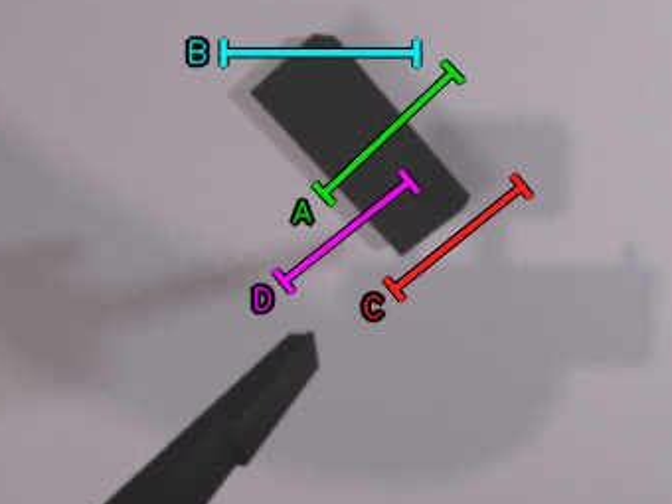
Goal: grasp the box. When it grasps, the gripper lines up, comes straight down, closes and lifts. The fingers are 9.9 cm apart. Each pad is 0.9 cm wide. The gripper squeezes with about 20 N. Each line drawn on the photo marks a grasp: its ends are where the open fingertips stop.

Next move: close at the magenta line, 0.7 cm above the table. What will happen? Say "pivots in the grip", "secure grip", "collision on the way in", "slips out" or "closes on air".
collision on the way in
